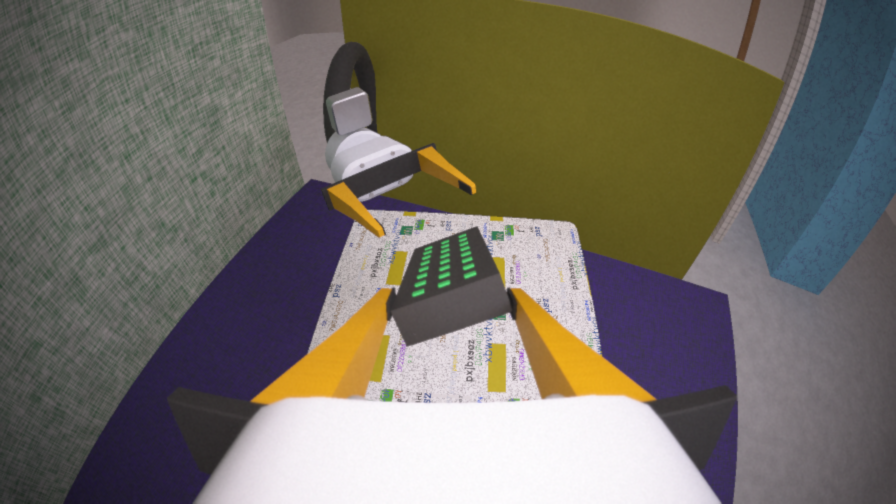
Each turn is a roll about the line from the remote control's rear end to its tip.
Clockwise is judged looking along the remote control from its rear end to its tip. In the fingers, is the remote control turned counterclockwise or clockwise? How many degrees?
counterclockwise, 20 deg
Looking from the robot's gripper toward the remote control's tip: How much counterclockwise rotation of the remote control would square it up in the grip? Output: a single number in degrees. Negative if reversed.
-20
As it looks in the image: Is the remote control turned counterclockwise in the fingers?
yes
